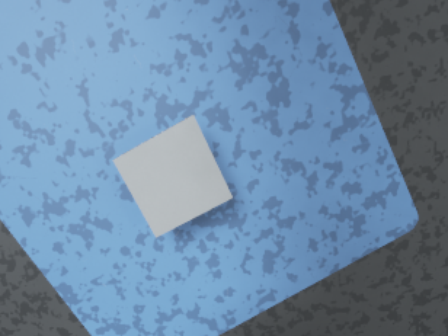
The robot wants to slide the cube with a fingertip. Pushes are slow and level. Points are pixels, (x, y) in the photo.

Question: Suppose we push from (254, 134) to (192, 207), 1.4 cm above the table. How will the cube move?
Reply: It slides, and turns clockwise by about 45° (seen from above).
